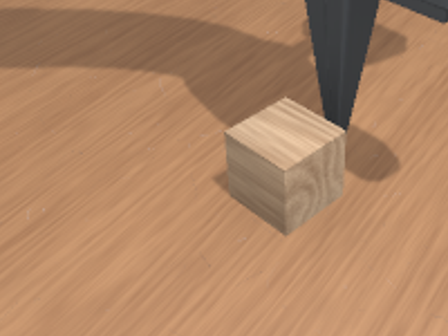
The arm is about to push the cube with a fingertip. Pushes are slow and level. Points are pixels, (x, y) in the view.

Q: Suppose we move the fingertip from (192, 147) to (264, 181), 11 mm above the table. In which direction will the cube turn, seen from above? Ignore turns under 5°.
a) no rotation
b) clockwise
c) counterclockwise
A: c

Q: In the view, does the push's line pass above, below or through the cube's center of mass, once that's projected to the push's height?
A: Below it

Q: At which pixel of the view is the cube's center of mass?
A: (285, 164)
